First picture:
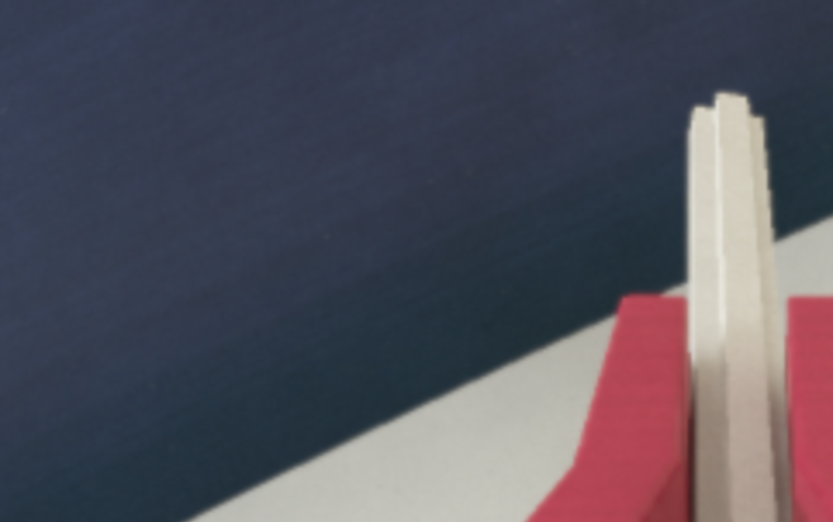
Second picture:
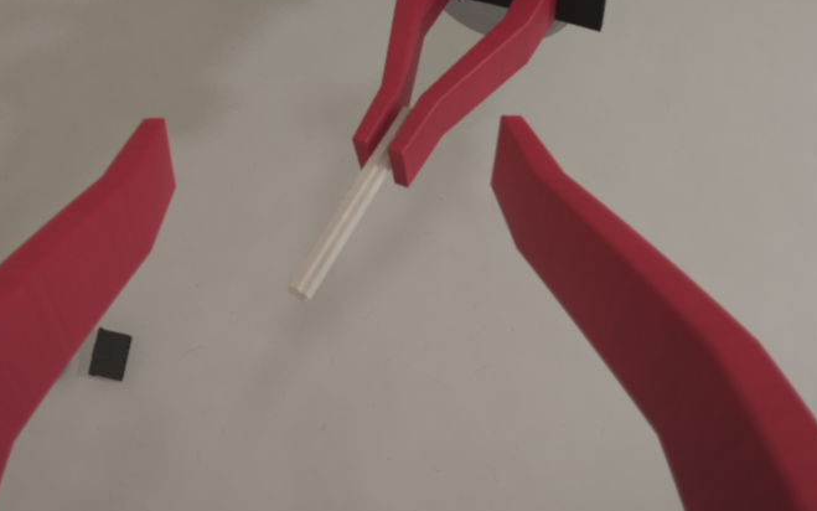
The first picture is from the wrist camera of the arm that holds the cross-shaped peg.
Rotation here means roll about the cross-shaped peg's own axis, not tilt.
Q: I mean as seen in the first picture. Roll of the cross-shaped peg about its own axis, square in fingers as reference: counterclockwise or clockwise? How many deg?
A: clockwise, 12°
